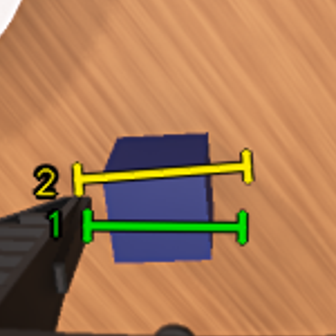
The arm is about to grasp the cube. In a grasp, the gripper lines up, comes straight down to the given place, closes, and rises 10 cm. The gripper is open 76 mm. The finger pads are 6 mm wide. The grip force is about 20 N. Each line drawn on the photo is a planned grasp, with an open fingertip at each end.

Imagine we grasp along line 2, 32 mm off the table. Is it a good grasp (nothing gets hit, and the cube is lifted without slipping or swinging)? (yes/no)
yes
